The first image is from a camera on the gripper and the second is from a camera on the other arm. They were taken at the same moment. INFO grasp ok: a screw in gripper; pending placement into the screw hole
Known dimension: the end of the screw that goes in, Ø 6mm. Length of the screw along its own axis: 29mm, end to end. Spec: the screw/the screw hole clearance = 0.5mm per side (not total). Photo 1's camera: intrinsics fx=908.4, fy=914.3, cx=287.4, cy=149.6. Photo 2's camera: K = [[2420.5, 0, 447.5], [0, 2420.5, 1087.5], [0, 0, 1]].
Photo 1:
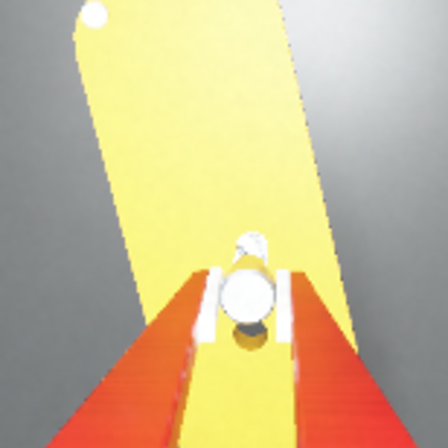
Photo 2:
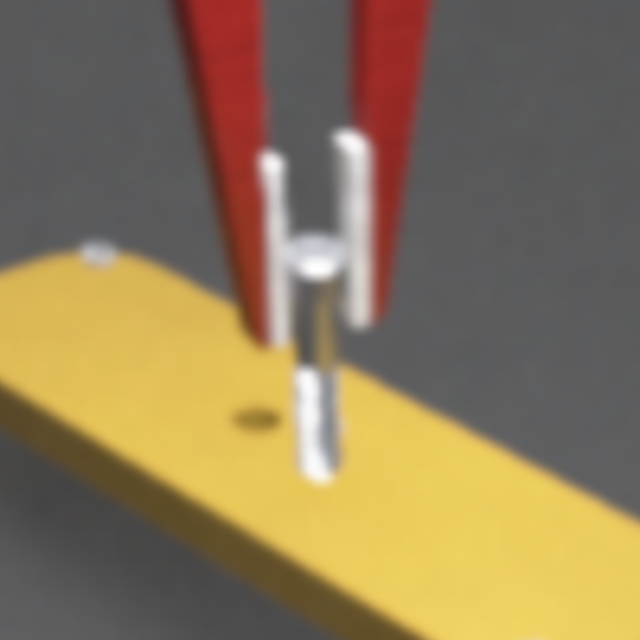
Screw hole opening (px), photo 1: (250, 334)
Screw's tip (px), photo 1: (251, 246)
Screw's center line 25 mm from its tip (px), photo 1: (248, 289)
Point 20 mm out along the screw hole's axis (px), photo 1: (244, 376)
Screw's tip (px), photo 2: (319, 467)
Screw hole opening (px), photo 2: (257, 419)
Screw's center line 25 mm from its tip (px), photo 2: (314, 283)
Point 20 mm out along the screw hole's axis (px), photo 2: (255, 277)
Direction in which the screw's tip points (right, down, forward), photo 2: [-0.01, 0.73, 0.68]
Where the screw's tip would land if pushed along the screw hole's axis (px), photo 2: (319, 480)
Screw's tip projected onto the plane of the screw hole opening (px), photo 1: (252, 243)
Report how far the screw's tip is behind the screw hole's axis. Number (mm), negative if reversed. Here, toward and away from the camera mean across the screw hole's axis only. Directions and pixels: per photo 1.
-18.2
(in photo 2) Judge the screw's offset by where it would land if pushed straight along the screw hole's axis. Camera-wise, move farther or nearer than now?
Farther
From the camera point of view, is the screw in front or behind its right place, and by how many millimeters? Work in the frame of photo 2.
In front, 16.4 mm
